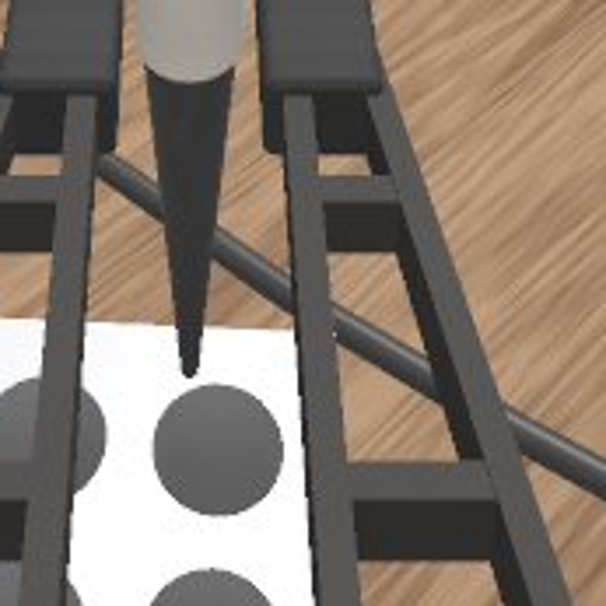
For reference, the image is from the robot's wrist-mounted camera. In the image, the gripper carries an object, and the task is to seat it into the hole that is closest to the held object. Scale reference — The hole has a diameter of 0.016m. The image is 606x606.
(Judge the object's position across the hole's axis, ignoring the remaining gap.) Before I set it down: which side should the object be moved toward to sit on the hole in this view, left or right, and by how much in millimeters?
Right, 3.4 millimeters
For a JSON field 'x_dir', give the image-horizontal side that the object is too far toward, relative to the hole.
left
